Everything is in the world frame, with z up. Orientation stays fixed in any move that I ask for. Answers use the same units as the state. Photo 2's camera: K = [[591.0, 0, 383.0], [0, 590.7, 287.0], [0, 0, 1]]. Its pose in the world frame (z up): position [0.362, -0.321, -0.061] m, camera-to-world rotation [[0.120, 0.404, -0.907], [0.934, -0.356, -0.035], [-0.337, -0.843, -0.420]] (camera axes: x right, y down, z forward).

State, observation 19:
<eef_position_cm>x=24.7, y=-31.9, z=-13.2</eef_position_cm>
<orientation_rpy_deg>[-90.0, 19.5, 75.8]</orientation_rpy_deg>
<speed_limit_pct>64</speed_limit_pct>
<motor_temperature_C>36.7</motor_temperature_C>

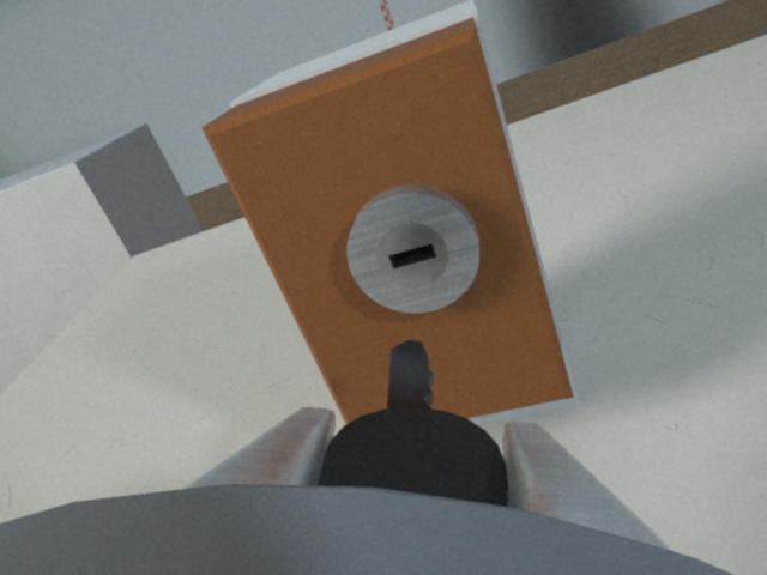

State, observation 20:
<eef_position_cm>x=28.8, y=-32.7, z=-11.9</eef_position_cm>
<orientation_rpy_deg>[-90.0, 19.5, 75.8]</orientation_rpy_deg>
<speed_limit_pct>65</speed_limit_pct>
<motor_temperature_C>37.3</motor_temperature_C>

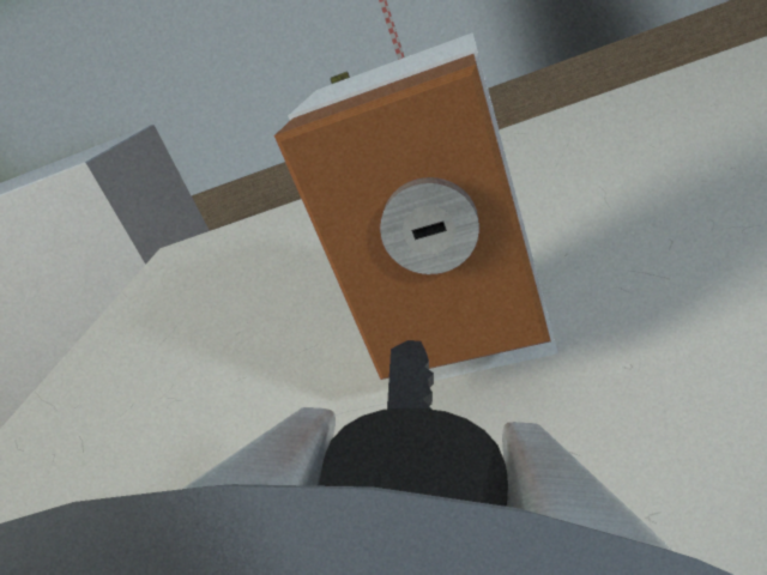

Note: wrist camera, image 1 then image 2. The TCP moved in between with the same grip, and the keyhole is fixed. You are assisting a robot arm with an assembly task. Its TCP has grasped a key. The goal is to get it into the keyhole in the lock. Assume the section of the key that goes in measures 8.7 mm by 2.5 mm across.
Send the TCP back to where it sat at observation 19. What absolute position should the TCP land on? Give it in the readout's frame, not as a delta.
x=24.7, y=-31.9, z=-13.2

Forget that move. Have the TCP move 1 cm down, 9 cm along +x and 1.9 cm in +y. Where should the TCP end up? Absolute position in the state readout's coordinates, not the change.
x=37.8, y=-30.8, z=-12.9
